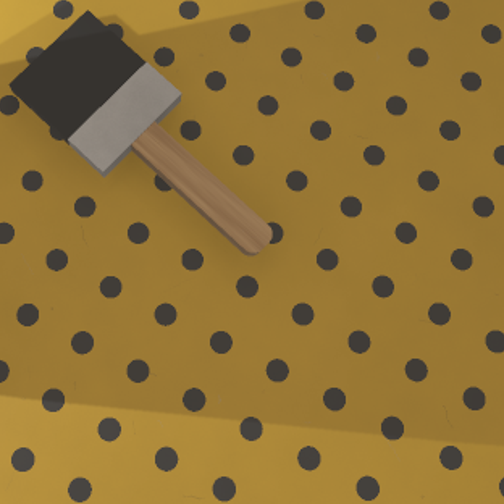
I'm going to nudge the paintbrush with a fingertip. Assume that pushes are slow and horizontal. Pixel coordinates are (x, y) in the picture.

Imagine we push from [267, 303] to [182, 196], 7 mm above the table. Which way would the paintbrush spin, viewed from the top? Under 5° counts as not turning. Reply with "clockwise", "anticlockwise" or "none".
none
